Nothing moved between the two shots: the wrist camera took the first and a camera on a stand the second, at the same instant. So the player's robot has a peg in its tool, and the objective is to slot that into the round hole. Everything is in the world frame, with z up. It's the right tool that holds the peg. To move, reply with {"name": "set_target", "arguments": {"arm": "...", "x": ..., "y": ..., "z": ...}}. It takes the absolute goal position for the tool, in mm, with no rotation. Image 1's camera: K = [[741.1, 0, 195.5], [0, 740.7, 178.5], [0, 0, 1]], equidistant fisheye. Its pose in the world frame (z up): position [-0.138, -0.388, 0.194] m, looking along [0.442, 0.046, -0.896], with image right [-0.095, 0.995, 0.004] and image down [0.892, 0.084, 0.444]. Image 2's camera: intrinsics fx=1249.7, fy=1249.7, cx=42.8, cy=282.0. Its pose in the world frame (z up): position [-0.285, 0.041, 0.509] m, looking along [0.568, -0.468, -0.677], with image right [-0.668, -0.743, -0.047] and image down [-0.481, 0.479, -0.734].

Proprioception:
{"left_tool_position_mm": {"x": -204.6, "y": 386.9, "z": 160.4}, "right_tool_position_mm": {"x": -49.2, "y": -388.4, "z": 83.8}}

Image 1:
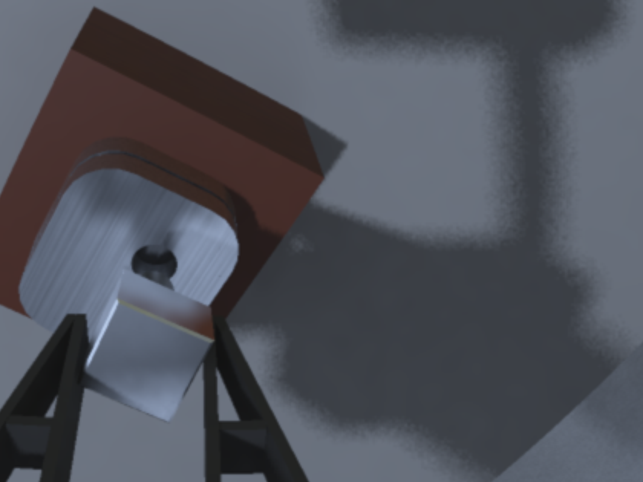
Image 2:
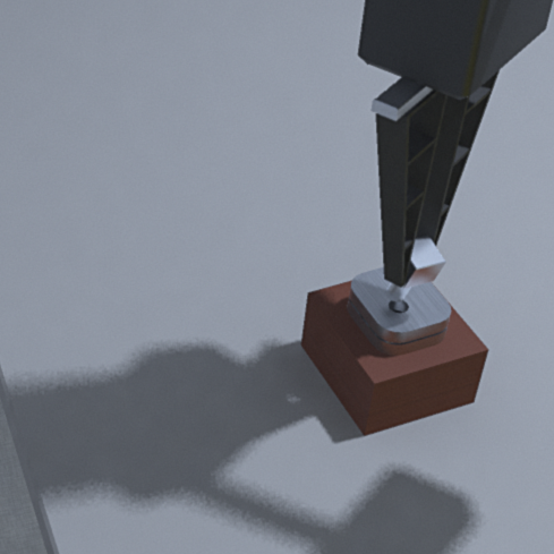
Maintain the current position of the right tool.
{"name": "set_target", "arguments": {"arm": "right", "x": -49.2, "y": -388.4, "z": 83.8}}
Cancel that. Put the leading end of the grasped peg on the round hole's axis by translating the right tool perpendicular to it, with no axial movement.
{"name": "set_target", "arguments": {"arm": "right", "x": -52.4, "y": -388.4, "z": 83.8}}
